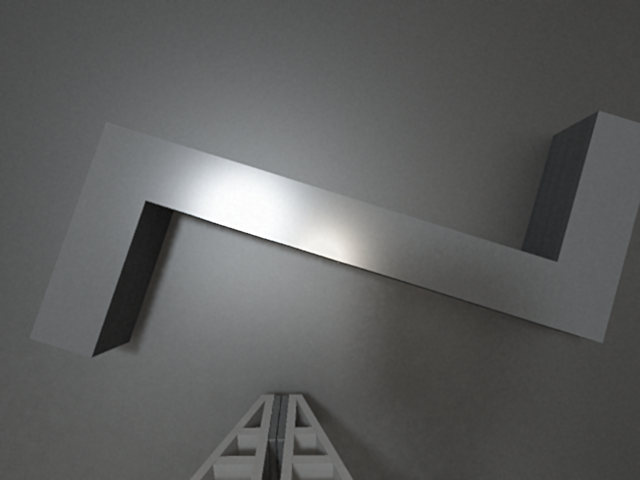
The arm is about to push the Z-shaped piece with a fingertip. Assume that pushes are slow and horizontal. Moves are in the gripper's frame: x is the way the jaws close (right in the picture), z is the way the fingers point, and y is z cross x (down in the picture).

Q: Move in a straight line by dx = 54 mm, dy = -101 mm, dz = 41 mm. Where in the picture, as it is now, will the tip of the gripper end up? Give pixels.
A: (430, 105)

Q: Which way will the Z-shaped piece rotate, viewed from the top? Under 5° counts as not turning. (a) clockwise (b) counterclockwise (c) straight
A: b
